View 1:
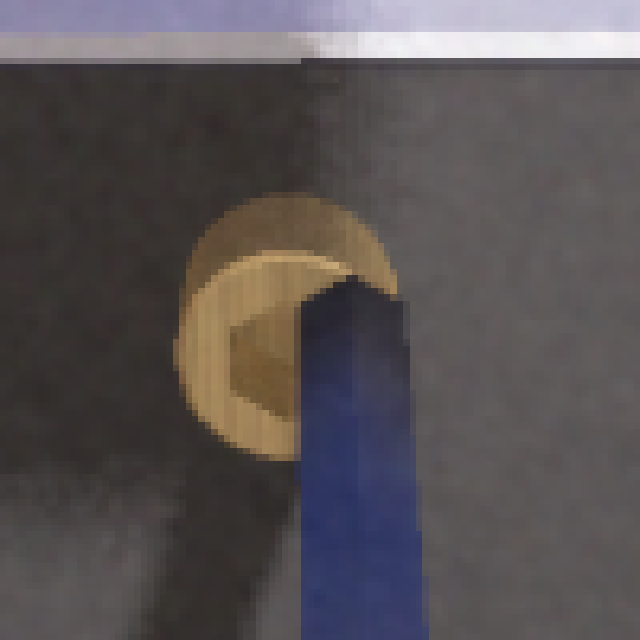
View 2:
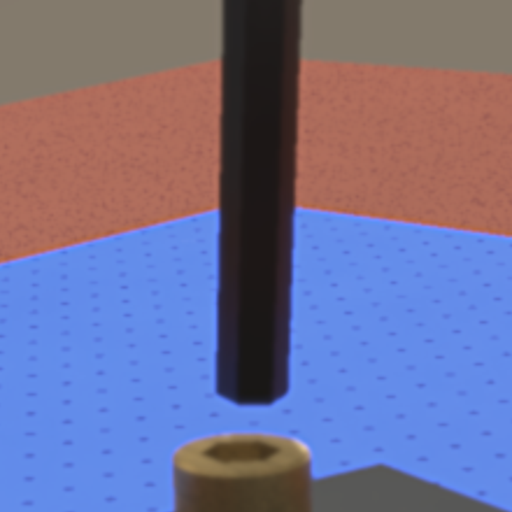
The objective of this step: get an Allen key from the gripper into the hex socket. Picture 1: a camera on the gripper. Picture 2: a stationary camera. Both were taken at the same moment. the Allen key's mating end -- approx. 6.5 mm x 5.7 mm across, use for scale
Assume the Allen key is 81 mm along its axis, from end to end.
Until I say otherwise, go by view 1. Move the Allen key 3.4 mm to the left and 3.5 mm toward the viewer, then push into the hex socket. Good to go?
No. That move goes the wrong way. Swing the Allen key's tail end 4 deg toward the viewer, pivoting on its tip. Shift the Allen key 3.4 mm to the left and 3.5 mm away from the viewer. Then slide it straight in.
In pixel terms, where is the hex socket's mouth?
[287, 361]
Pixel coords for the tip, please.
[351, 328]
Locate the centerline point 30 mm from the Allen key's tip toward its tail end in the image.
[362, 627]
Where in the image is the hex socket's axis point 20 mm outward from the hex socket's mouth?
[279, 525]
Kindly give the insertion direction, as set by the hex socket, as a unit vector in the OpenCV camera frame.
[-0.01, -0.60, 0.80]
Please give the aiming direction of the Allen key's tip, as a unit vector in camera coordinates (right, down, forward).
[-0.03, -0.65, 0.76]
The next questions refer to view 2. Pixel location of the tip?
[251, 397]
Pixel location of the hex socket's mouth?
[241, 451]
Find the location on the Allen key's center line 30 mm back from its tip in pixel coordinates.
[261, 51]
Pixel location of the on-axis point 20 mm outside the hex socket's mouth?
[234, 222]
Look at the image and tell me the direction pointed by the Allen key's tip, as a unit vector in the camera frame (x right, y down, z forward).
[-0.03, 0.91, 0.41]
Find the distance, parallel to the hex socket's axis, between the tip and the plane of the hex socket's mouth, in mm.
3.5 mm
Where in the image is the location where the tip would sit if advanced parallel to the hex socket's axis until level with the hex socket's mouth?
[253, 435]
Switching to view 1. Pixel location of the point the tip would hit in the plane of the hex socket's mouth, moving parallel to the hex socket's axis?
[351, 302]
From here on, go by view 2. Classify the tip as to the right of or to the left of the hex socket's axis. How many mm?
Right, 1.1 mm
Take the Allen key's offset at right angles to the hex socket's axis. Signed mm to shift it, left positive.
1.1 mm
